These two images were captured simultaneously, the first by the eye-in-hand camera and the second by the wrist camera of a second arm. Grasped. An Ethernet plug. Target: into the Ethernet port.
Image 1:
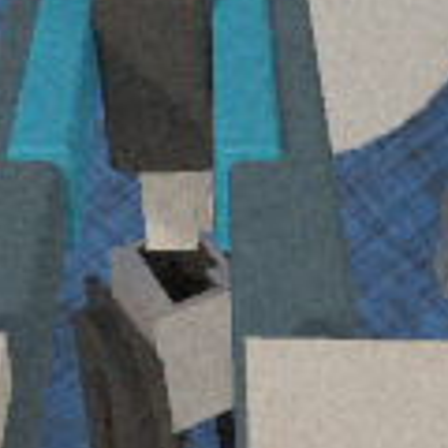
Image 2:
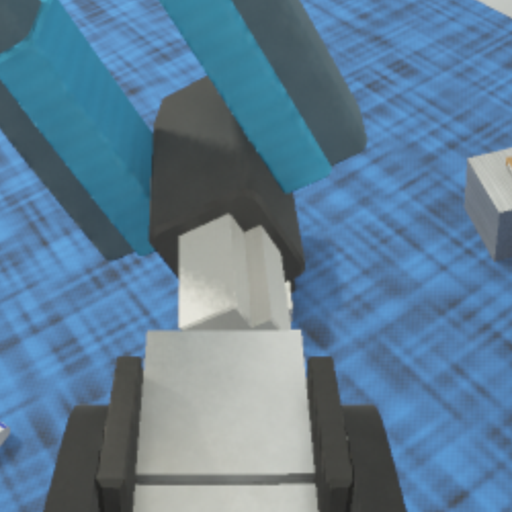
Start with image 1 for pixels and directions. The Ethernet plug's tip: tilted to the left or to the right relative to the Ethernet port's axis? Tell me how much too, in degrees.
2° right

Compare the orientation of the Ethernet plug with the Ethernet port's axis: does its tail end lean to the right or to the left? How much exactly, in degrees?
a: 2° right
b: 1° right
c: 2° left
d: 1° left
c

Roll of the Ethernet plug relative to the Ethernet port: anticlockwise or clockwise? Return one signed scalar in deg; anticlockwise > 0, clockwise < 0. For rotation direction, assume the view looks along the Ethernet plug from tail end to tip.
-29

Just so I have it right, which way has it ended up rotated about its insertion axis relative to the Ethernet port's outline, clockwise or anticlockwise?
Clockwise

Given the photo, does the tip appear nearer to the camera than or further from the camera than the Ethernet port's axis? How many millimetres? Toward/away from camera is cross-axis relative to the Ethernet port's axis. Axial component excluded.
2.6 mm further

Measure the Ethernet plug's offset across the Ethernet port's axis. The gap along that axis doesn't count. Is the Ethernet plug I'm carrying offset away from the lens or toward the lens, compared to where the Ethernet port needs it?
It's offset away from the lens.
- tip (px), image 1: [173, 219]
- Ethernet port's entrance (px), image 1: [175, 267]
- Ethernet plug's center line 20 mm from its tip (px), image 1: [162, 106]
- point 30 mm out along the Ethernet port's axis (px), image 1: [166, 94]
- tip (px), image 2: [235, 351]
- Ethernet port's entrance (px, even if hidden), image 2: [224, 382]
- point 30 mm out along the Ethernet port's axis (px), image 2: [222, 195]
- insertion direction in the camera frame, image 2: [0.01, 0.53, -0.85]
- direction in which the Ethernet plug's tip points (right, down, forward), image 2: [0.04, 0.53, -0.85]
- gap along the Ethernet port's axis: 6.3 mm
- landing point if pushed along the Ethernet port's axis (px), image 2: [236, 397]
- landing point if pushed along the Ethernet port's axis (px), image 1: [175, 253]

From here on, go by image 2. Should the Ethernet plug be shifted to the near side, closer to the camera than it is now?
Yes

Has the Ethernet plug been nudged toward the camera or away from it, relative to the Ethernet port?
Away from it
